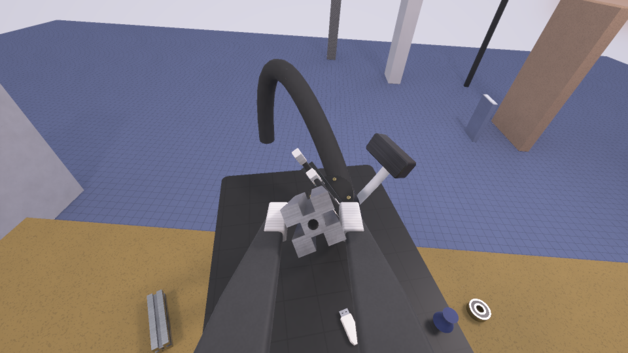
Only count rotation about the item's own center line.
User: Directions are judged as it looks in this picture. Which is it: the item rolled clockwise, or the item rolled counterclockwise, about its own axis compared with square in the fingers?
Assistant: Counterclockwise
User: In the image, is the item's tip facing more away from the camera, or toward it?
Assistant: Away
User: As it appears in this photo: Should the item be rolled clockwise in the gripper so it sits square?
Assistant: Yes
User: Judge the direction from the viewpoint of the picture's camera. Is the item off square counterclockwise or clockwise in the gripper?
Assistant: Counterclockwise
